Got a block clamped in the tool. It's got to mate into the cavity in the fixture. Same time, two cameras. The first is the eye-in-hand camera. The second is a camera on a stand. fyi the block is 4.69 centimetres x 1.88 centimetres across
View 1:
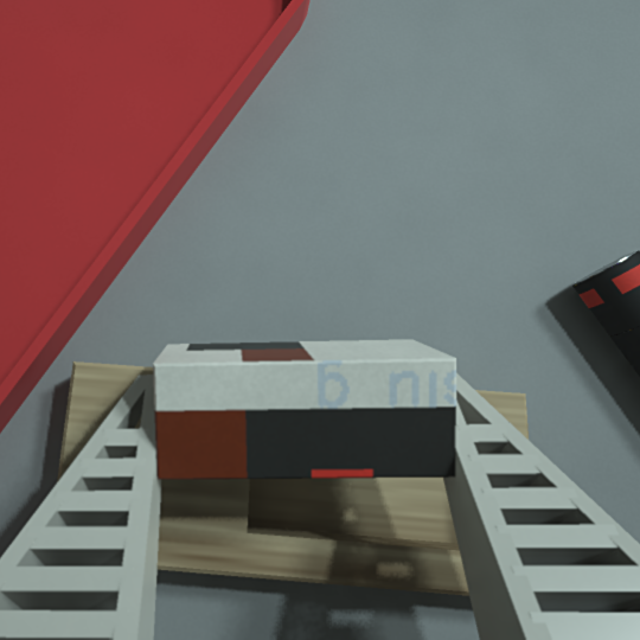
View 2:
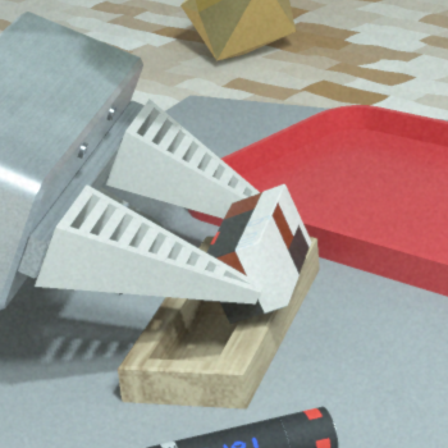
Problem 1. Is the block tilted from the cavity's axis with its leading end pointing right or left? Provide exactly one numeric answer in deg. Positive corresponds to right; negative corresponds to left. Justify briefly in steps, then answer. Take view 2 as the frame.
Leading end at (272, 283)
20 mm back along its center line: (246, 226)
If it were straight, that would be at (266, 223)
The difference has a component of 20.3 px left
At about 3.33 px/mm, that's 20.3 / 3.33 = 6.1 mm
Its tail end leans asin(6.1 / 20) = 18° that way, so its leading end points right
Final answer: 18
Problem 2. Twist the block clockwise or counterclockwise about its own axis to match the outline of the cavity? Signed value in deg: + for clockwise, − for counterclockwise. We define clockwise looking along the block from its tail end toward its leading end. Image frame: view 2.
5
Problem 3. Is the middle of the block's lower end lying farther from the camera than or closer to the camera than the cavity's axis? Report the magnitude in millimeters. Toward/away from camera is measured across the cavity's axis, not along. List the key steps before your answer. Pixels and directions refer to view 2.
View 2: leading end at (272, 283), cavity at (205, 321)
View 1: leading end at (289, 389), cavity at (376, 485)
Let g be the gap along the axis, d the offset away from view 2's camera, and s the offset to the right in view 2
s ≈ 21.6 mm
In view 2 it looks 9.3 mm out along the axis: 0.89 g + 0.45 d - 0.01 s = 9.3
In view 1 it looks -18.3 mm out along the axis: 0.27 g - 0.86 d - 0.43 s = -18.3
Solving: g = 4.7 mm, d = 11.9 mm
Final answer: farther, 11.9 mm
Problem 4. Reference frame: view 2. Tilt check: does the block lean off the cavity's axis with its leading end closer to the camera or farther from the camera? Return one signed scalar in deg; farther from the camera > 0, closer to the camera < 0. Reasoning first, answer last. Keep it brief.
If it were straight, the block would be seen about 64° from end-on
It's seen about 71° from end-on
Its tail end leans 71 - 64 = 7° farther from the camera, so its leading end points closer to the camera
Final answer: -7
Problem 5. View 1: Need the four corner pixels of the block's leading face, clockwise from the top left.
(167, 343), (411, 339), (411, 435), (170, 438)
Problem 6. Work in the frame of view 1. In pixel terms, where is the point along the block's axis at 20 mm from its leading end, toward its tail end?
(302, 417)
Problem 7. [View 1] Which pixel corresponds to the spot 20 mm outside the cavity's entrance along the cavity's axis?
(411, 493)
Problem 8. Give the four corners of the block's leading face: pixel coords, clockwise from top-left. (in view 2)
(258, 261), (312, 243), (288, 306), (230, 325)
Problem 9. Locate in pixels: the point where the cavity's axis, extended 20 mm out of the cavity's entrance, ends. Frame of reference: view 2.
(198, 262)
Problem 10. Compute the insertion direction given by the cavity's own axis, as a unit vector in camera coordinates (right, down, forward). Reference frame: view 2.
[0.16, 0.88, 0.44]
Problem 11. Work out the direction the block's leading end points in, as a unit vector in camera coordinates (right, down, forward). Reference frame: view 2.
[0.44, 0.85, 0.28]
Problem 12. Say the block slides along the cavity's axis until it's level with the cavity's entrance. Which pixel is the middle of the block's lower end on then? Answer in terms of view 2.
(274, 296)
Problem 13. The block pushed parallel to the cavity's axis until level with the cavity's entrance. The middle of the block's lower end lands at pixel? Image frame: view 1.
(286, 391)
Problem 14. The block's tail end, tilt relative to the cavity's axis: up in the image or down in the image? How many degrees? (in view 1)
down, 19 degrees
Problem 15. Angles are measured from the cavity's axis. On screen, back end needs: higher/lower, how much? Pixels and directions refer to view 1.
Higher, 19°
